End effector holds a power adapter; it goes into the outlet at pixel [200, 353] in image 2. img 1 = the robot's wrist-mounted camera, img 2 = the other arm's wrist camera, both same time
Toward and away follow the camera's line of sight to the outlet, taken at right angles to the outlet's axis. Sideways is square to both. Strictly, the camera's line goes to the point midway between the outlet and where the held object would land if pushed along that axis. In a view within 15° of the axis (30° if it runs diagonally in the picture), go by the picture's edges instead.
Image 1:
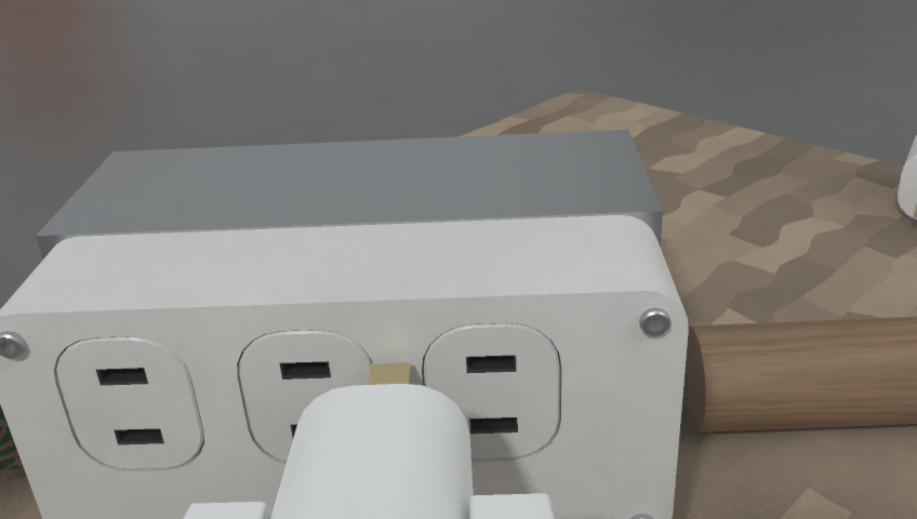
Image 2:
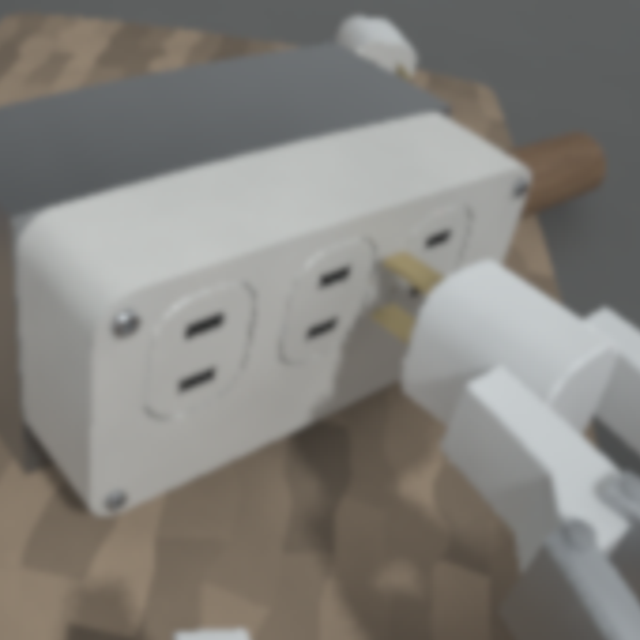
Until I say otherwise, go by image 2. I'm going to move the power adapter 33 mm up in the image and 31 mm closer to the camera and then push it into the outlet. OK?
Not yet. That move goes the wrong way. Swing the power adapter's tail end 3.3° down in the image and 2.5° farther from the camera, pivoting on its leading end. Shift the power adapter 33 mm down in the image and 31 mm closer to the camera. Then guide it straight in.
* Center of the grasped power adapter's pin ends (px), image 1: (394, 399)
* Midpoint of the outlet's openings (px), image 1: (130, 407)
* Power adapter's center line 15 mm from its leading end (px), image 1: (387, 455)
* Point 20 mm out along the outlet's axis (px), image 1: (86, 491)
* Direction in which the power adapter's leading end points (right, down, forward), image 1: [0.01, -0.42, 0.91]
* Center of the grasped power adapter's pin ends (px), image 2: (386, 283)
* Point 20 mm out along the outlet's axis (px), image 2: (271, 426)
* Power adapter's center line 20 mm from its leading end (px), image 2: (460, 335)
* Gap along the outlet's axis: 2 mm
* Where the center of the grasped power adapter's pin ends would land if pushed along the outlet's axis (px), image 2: (380, 278)
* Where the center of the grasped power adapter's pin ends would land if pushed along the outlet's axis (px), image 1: (395, 392)
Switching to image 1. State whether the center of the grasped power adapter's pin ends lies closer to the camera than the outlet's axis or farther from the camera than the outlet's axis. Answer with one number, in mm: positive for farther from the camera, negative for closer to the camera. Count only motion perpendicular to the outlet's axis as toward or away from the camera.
-19
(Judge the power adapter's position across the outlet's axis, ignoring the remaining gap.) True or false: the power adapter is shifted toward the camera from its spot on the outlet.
True
